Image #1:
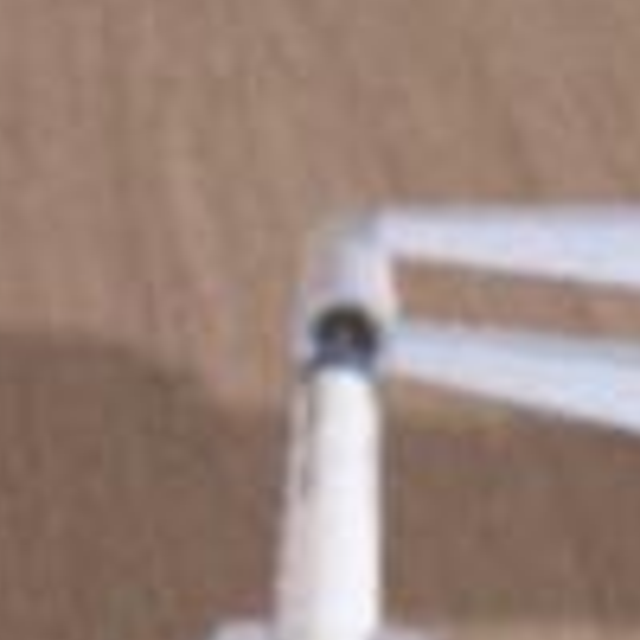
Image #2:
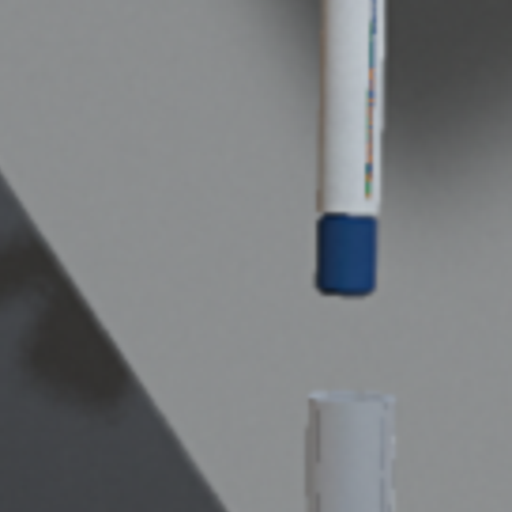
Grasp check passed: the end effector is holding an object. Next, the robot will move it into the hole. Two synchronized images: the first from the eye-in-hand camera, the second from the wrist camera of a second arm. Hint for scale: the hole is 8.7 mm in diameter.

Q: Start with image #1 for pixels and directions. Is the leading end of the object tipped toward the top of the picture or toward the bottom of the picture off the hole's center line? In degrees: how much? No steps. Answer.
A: 0.0°
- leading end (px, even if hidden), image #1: (336, 379)
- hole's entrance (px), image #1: (343, 339)
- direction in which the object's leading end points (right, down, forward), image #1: [0.04, -0.37, 0.93]
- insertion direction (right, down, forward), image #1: [0.04, -0.37, 0.93]
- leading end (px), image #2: (345, 295)
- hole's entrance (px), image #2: (352, 396)
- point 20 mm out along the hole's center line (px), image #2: (356, 243)
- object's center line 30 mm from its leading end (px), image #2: (351, 65)
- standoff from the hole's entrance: 13.2 mm
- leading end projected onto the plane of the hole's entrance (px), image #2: (343, 396)
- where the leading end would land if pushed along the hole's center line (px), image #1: (337, 348)
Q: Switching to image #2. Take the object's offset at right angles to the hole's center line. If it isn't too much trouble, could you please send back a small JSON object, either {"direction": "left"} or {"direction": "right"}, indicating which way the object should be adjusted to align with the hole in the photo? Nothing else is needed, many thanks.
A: {"direction": "right"}
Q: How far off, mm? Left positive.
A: 1.2 mm
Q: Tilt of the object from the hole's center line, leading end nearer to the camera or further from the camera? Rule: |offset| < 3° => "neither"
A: neither
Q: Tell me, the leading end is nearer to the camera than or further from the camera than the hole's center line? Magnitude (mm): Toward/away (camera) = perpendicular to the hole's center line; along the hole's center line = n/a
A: further, 0.6 mm
